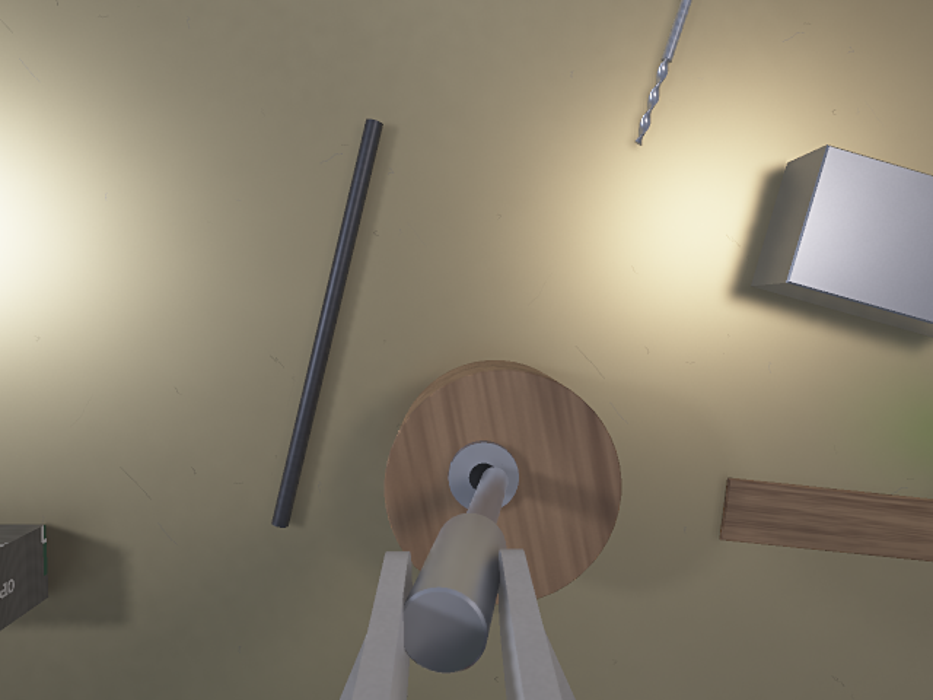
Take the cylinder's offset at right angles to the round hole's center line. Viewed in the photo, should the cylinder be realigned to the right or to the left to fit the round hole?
Left
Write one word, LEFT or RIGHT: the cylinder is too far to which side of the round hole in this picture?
RIGHT
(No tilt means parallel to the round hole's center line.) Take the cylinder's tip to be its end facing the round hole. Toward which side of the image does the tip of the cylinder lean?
Right
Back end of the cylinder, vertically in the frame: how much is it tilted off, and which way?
4°, down
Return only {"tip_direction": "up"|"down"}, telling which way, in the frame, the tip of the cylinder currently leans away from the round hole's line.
{"tip_direction": "up"}
